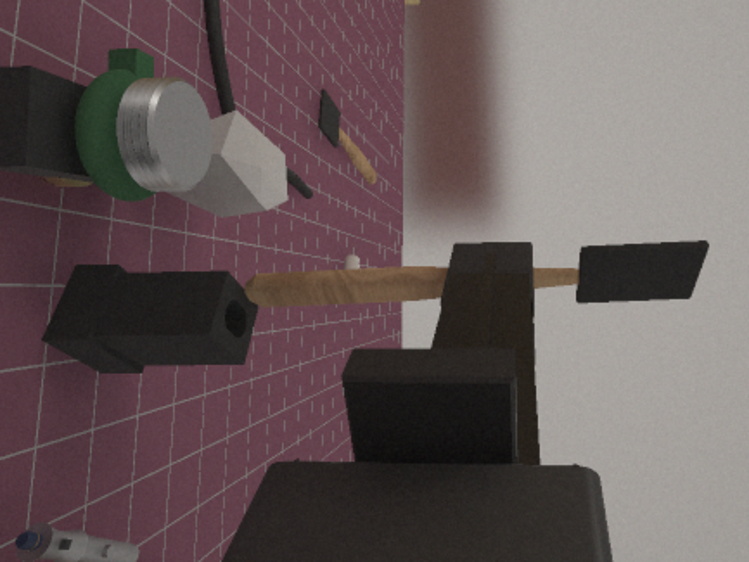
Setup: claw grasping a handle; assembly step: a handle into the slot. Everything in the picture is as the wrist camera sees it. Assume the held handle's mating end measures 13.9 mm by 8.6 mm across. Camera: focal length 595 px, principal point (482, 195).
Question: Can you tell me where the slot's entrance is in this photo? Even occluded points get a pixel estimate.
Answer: (236, 319)
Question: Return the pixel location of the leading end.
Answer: (249, 291)
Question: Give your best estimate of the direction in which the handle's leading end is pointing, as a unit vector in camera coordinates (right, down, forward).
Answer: [-1.00, 0.05, 0.04]
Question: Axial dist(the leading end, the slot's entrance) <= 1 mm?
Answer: Yes
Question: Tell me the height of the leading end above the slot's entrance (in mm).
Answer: 1
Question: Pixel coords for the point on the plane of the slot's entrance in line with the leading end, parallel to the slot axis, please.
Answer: (247, 291)
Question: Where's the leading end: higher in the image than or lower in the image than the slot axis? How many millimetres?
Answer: 9 mm higher
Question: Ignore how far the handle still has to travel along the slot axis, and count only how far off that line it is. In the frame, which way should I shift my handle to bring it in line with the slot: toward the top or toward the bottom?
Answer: bottom
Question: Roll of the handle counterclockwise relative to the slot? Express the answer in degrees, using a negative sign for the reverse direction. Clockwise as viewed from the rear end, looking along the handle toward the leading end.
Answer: -7
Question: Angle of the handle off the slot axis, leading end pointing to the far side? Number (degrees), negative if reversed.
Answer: -1
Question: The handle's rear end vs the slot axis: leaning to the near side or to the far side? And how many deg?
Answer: 1° to the far side
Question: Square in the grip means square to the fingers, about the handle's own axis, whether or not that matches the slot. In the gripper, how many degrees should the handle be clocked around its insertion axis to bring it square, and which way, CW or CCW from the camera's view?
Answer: 26° CW
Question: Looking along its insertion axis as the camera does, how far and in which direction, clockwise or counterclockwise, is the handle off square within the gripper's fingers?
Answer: It's 26° counterclockwise off square in the fingers.
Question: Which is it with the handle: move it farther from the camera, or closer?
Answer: Move it closer to the camera, 7 mm.
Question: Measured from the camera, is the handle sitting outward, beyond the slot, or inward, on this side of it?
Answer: Outward
